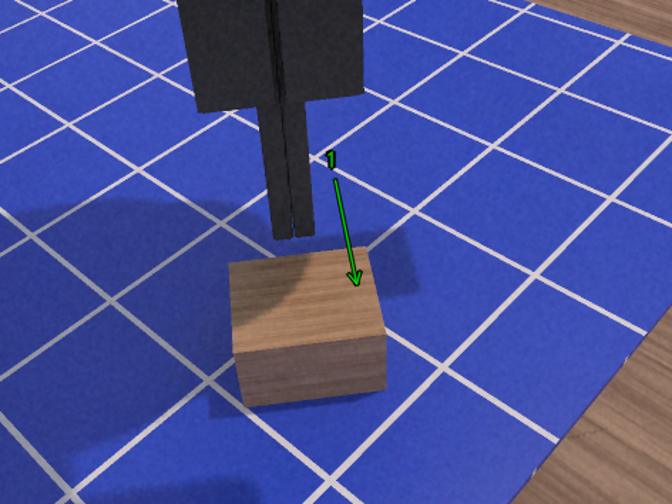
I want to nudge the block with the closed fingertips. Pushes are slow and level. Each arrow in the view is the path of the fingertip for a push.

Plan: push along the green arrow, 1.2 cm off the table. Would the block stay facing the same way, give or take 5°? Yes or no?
No
